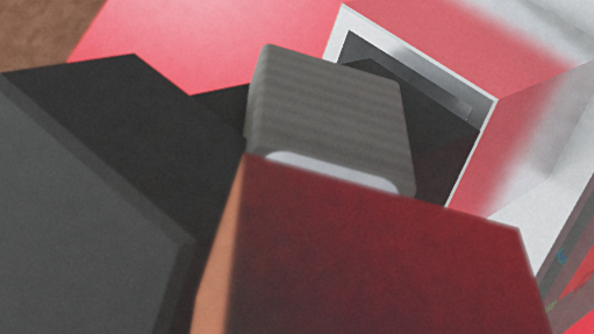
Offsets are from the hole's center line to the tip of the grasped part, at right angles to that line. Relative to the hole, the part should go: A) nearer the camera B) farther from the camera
B
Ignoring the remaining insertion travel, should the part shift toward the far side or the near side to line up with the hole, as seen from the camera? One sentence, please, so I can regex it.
It should shift toward the far side.
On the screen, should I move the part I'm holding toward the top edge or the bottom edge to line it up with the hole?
top
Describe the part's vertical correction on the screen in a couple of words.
Move it up
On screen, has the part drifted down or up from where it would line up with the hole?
Down
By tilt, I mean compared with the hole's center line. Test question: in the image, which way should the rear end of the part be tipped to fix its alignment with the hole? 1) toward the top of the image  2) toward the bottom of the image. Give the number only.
2
